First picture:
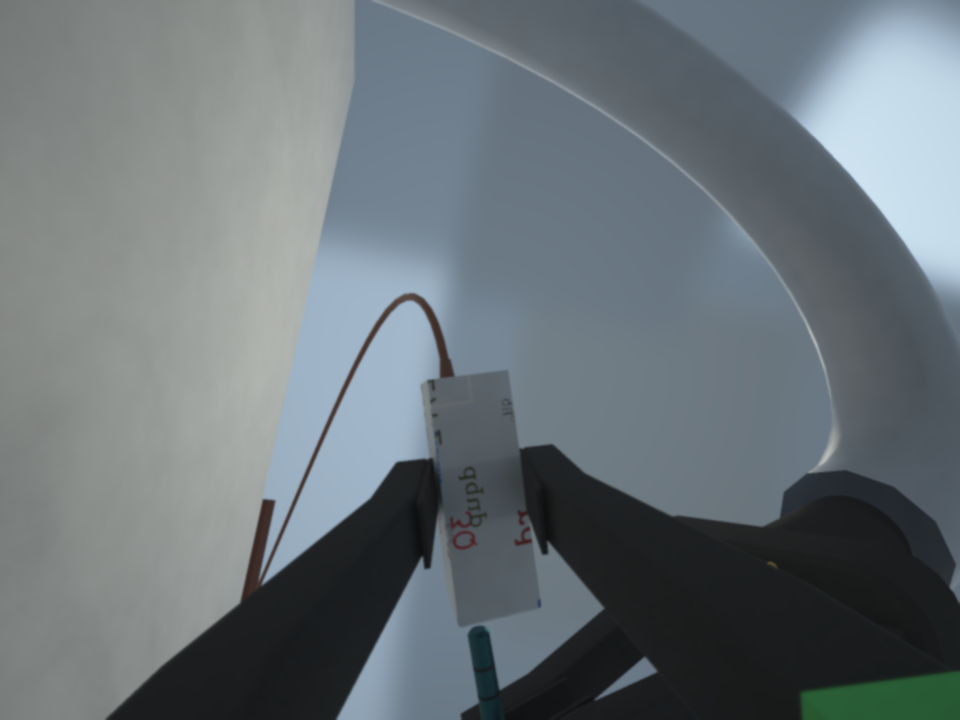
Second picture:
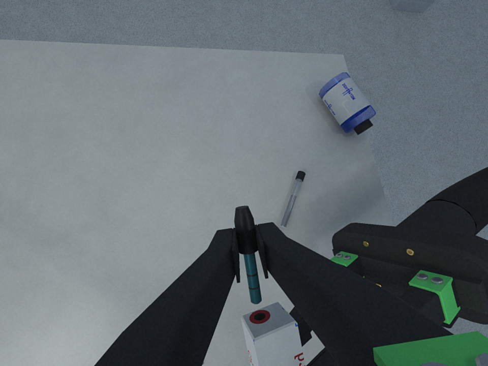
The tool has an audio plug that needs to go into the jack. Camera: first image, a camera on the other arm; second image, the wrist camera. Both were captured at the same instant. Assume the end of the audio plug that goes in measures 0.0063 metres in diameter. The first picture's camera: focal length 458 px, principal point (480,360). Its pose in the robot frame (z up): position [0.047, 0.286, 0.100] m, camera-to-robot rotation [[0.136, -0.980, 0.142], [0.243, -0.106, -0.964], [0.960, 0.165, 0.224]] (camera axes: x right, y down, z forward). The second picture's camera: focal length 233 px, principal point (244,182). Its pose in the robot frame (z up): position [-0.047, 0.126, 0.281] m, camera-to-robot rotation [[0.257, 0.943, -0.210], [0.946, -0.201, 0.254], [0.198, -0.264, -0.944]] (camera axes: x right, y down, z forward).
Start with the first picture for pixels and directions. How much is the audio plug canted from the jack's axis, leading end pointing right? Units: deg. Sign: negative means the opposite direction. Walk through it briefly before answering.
Leading end at (477,629)
20 mm back along its center line: (490,703)
If it were straight, that would be at (487,702)
The difference has a component of 3.1 px right
At about 3.57 px/mm, that's 3.1 / 3.57 = 0.9 mm
Its rear end leans asin(0.9 / 20) = 3° that way, so its leading end points left
Answer: -3
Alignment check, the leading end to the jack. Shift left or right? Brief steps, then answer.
Leading end at (477,629), jack at (476,598)
Gap along the axis ≈ 8.3 mm
Pushed straight in, it lands at (473,599)
Its miss has a component of 2.6 px left
Scale that way ≈ 3.5 px/mm
Offset = 2.6 / 3.5 = 0.7 mm
Answer: Right
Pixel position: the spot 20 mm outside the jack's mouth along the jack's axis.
(485,671)
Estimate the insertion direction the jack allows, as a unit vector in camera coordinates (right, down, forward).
[-0.13, -0.99, 0.07]
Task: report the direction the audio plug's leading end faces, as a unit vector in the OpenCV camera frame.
[-0.18, -0.98, 0.10]
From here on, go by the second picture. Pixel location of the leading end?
(256,301)
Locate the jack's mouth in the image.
(259,316)
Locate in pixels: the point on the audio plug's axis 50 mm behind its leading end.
(243,215)
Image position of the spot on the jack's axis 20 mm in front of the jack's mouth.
(252,282)
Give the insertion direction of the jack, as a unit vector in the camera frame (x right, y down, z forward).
[0.19, 0.98, 0.06]
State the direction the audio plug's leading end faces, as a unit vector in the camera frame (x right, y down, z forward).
[0.15, 0.98, 0.09]
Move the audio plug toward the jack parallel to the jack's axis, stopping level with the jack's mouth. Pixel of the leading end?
(259,315)
